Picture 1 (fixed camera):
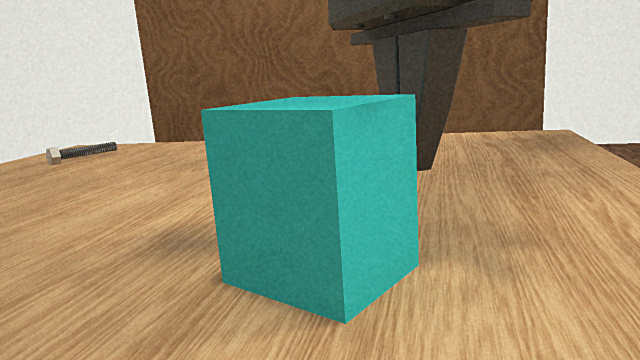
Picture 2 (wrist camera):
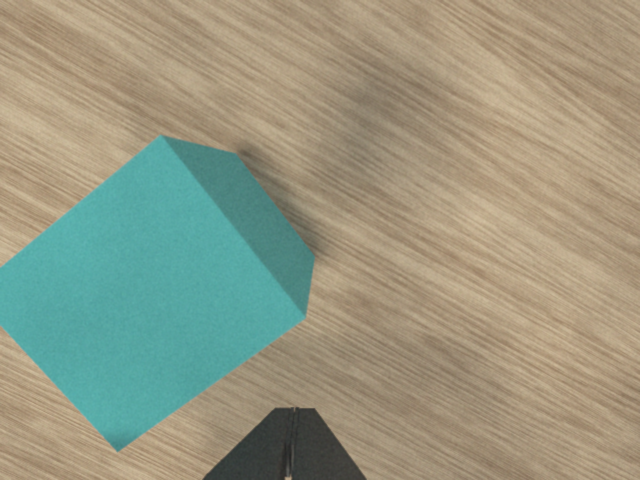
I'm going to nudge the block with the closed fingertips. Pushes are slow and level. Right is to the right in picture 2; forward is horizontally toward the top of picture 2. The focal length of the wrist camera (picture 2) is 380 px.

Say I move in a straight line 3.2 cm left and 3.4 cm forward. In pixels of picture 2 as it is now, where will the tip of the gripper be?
[191, 320]

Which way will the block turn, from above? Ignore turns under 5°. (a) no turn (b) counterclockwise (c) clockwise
c

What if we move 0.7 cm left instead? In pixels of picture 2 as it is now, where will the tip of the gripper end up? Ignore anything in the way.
[272, 421]
